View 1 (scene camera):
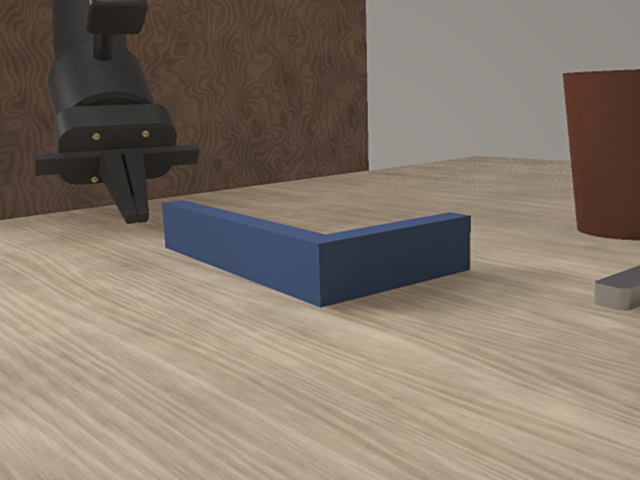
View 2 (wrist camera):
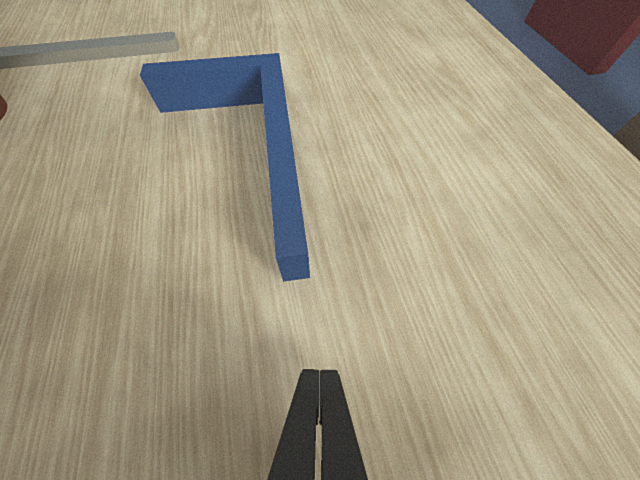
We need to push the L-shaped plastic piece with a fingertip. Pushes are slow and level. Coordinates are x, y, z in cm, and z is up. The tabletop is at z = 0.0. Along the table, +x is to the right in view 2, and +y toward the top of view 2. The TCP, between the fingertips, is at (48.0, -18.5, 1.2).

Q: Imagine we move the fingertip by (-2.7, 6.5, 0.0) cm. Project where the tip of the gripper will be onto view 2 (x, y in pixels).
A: (268, 238)

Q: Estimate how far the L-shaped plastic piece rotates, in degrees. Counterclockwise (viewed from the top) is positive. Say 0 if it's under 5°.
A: 0

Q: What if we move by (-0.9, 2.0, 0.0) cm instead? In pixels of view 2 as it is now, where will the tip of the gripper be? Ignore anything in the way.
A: (300, 328)
